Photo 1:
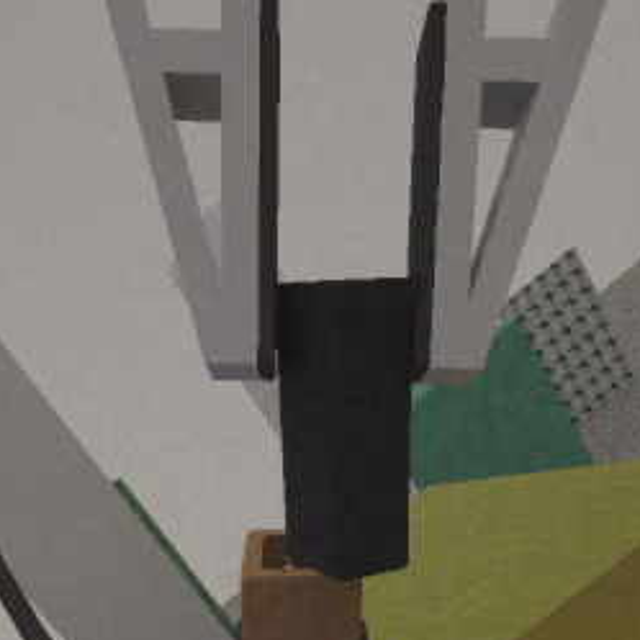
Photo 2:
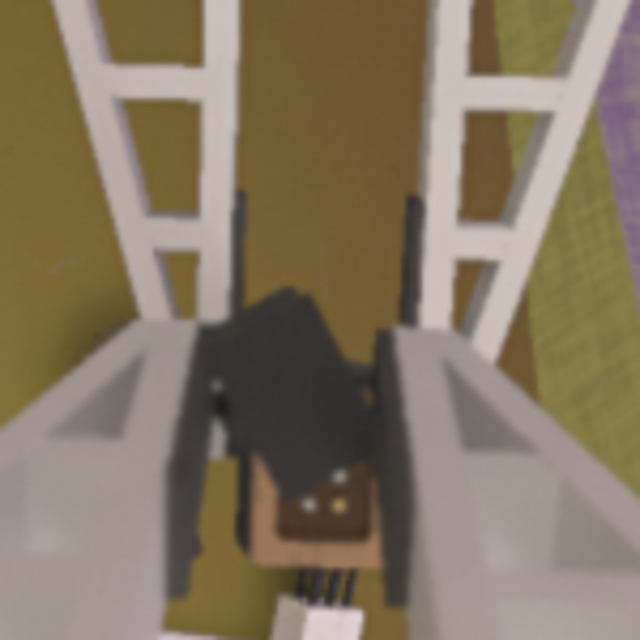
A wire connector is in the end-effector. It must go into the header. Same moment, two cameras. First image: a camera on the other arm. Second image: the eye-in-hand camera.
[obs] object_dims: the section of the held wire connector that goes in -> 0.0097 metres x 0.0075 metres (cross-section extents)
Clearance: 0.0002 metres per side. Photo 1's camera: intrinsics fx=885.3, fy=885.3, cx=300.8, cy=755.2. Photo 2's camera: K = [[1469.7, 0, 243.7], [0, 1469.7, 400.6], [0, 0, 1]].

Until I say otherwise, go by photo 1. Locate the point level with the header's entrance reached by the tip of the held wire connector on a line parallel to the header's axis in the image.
[345, 589]
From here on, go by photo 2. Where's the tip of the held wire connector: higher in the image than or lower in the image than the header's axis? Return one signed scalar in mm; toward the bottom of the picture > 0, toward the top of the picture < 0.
-10.3
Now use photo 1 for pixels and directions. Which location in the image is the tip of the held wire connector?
[346, 563]
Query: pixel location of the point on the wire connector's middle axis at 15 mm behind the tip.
[343, 385]
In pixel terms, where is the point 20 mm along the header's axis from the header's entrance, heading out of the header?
[301, 336]
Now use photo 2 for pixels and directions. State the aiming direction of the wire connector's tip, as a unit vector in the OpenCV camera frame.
[-0.02, -0.15, 0.99]
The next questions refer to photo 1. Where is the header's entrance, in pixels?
[301, 551]
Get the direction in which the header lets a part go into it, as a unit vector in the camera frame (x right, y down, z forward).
[0.00, 0.84, 0.55]
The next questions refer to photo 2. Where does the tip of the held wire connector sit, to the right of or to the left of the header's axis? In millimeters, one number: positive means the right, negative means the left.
-3.8
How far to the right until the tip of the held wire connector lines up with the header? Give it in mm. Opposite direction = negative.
3.8
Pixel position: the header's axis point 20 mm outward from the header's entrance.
[337, 517]
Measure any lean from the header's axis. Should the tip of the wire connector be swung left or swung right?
It should be swung right.
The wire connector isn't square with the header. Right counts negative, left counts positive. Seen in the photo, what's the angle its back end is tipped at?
-2°
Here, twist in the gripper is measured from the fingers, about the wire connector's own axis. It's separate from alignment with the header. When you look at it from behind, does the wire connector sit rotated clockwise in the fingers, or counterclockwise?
counterclockwise
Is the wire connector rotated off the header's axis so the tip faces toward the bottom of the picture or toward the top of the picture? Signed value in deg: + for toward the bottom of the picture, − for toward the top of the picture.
-5
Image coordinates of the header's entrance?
[325, 481]
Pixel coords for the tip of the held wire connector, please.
[280, 357]
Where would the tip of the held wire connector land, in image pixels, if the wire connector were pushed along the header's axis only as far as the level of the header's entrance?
[279, 356]
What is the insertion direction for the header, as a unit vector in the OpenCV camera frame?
[0.01, -0.07, 1.00]
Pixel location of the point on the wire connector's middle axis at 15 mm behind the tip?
[290, 383]
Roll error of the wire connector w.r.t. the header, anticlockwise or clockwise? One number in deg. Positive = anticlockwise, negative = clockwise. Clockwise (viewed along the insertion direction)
30
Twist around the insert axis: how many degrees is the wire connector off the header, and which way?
30°, counterclockwise
